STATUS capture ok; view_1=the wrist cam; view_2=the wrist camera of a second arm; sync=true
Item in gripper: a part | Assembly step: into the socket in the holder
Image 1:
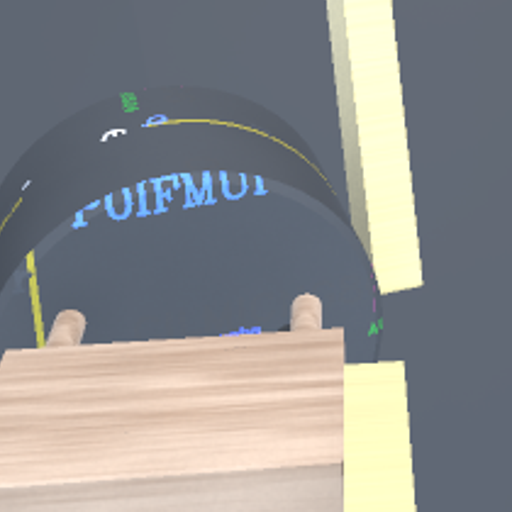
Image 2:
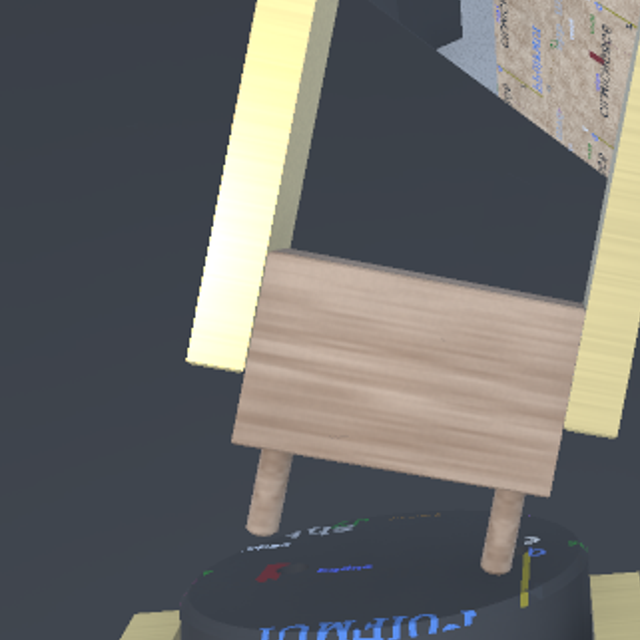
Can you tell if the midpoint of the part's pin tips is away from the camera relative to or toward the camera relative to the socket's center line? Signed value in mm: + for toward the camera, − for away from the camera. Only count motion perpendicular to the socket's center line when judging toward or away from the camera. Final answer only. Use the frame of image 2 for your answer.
12

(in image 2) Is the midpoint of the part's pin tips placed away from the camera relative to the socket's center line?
no

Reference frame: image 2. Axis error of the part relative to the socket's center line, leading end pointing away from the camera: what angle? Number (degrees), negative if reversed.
4

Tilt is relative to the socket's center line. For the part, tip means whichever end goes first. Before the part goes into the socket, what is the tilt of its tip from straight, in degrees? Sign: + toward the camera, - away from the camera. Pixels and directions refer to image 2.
-4°

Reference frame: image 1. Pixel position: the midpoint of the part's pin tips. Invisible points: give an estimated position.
(189, 313)

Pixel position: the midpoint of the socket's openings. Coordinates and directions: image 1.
(178, 361)

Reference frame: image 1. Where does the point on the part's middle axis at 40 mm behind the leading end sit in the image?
(157, 470)

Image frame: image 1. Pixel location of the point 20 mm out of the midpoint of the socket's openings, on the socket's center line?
(195, 433)

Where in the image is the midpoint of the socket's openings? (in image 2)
(404, 559)

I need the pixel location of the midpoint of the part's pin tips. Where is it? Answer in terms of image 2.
(379, 551)

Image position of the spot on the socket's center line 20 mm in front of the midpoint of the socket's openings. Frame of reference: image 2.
(398, 449)

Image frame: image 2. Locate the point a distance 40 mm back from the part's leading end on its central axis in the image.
(424, 320)

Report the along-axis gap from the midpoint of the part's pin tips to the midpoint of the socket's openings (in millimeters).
5 mm

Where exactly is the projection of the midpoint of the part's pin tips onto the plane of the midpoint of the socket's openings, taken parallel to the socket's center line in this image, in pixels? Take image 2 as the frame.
(381, 583)

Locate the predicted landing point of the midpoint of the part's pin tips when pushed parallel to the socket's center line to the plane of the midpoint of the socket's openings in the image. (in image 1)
(185, 295)
